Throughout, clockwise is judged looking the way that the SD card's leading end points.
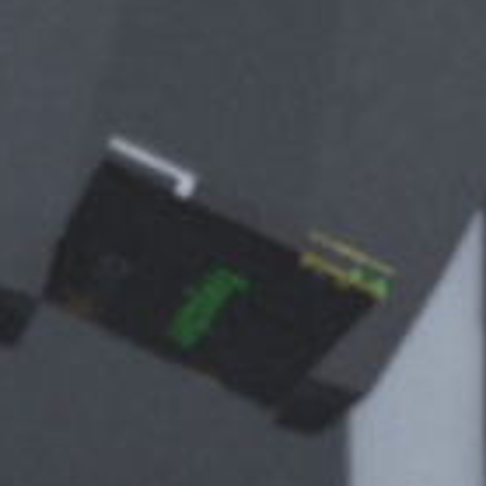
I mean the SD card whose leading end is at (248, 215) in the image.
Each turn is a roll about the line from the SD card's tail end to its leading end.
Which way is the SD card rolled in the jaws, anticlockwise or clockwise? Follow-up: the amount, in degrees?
anticlockwise, 10°
